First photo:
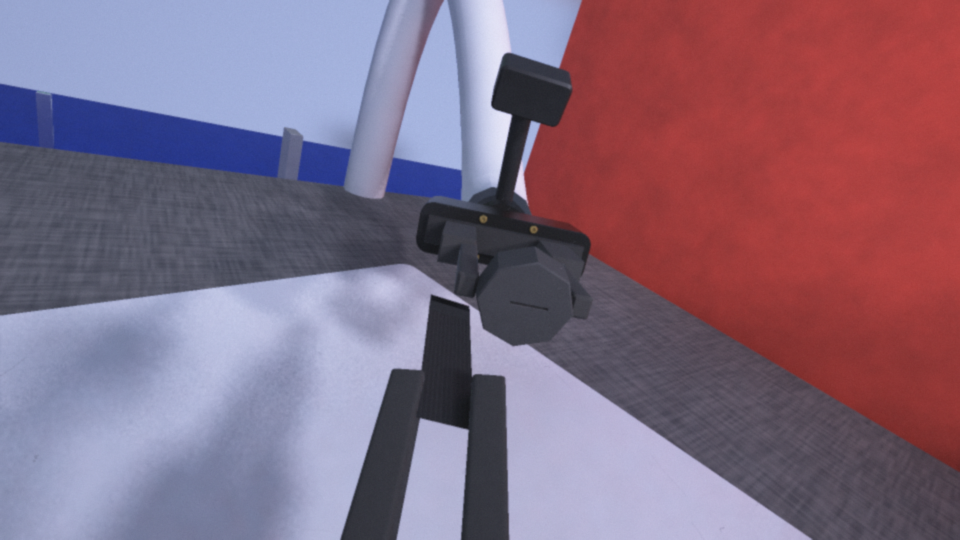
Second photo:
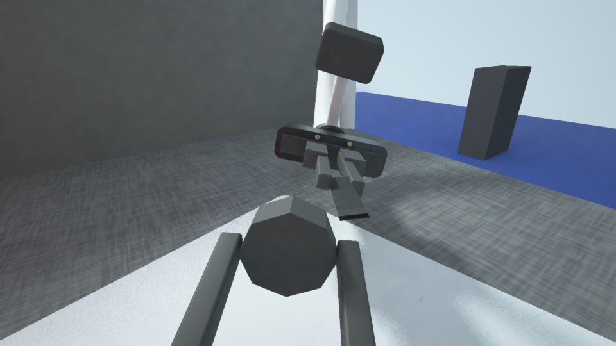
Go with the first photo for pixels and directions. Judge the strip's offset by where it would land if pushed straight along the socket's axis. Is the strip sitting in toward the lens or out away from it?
in
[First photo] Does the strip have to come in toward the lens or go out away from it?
out
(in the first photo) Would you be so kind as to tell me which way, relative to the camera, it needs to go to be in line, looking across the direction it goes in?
Away from the camera
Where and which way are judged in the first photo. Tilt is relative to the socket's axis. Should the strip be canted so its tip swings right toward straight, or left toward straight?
Right
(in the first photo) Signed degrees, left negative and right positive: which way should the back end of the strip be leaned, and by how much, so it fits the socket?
-3°
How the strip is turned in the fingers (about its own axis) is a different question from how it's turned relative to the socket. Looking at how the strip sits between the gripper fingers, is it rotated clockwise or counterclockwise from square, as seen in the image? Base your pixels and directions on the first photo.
Clockwise
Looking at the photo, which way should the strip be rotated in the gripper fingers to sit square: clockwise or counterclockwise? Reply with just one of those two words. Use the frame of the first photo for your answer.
counterclockwise
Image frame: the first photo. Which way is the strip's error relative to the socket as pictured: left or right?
Left
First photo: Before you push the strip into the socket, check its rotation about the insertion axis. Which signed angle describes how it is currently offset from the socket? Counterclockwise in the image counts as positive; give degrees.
-9°
